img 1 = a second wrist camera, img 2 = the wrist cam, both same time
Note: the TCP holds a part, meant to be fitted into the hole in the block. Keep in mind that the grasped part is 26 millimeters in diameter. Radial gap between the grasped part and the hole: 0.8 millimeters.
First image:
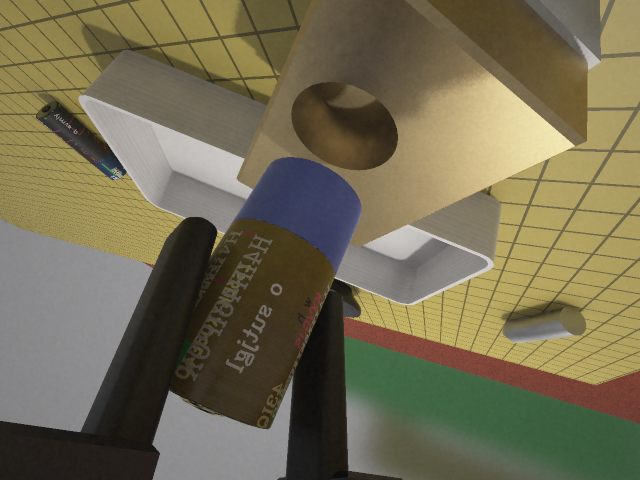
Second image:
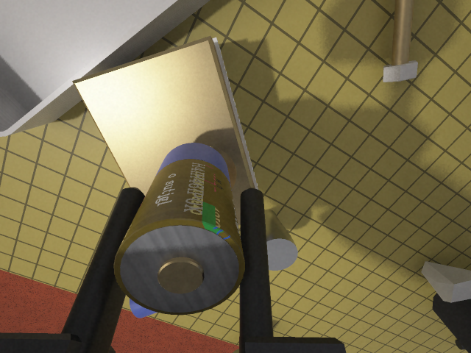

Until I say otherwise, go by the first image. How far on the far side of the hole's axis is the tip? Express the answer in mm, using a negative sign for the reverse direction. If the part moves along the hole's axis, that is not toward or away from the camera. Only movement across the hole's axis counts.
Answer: 8

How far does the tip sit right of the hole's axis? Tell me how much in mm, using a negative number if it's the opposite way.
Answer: -1

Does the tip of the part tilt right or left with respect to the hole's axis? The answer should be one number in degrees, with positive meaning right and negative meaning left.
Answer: 4

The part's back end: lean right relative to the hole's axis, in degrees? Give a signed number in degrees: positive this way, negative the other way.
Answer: -4

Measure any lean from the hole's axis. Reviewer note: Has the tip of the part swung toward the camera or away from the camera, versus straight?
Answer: The tip has swung 2° away from the camera.

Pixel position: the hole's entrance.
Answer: (342, 132)

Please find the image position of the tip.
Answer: (313, 195)

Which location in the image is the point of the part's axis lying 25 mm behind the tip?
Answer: (267, 281)

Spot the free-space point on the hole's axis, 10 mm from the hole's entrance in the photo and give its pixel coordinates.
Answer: (329, 162)

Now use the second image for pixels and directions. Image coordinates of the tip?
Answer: (195, 174)

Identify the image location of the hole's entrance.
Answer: (207, 174)

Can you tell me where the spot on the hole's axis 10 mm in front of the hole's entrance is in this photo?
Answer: (205, 184)

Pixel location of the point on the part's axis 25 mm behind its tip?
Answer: (190, 208)

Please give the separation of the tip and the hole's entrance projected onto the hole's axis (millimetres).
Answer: 16

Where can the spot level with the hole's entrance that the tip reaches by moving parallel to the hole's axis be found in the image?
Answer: (199, 160)

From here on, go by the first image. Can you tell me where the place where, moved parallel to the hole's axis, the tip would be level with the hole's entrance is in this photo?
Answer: (333, 149)

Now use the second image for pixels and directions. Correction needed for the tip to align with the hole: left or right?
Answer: Right

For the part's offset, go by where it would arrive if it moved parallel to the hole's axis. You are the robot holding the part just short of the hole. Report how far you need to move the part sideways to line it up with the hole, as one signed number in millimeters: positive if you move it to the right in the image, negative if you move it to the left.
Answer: +5 mm
